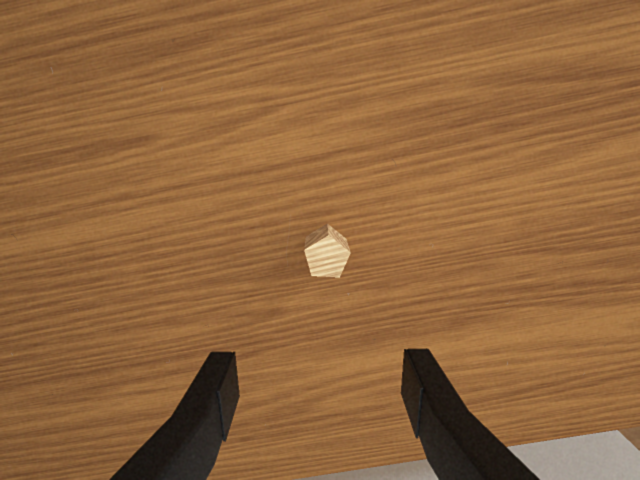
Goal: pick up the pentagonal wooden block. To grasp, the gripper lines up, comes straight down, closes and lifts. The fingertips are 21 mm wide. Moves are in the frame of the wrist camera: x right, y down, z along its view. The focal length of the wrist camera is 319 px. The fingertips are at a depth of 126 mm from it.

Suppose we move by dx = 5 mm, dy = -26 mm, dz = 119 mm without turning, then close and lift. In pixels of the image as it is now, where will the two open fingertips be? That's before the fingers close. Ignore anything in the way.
[284, 274] and [368, 273]

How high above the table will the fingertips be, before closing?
26 mm

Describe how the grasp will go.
It's held firmly, and lifts cleanly.

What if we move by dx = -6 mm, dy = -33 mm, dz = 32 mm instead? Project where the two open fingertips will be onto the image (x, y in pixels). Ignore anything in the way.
[243, 280] and [374, 278]

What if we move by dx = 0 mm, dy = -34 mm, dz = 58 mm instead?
[263, 272] and [376, 271]

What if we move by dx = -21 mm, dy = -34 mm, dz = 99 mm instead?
[244, 267] and [336, 265]

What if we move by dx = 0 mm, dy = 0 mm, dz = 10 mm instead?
[244, 363] and [396, 361]

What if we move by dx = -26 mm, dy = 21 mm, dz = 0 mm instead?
[170, 427] and [335, 425]

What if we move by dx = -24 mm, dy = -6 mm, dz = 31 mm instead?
[203, 336] and [336, 334]

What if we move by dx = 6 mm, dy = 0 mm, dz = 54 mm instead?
[272, 334] and [387, 332]
